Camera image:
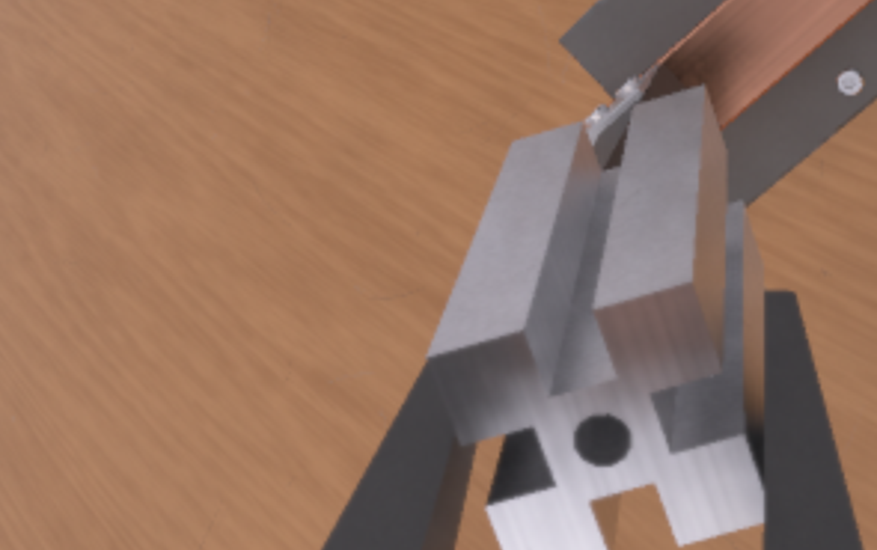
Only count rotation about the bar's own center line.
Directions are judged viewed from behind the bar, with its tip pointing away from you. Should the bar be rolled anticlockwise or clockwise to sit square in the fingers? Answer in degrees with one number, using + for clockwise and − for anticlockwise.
+16.8
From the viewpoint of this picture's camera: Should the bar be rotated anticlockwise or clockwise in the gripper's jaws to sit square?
clockwise
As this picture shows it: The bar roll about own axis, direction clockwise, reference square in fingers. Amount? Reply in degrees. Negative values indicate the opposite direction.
-16.8
